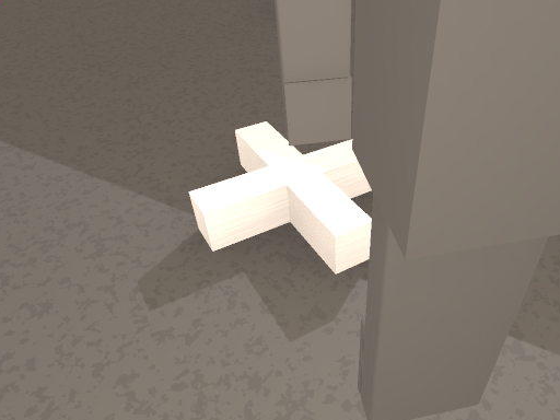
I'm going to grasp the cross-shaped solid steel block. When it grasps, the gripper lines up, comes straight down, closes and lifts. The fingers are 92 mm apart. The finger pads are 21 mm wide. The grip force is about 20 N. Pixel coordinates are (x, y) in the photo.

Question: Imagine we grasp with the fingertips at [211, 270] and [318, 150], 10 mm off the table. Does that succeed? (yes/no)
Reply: yes
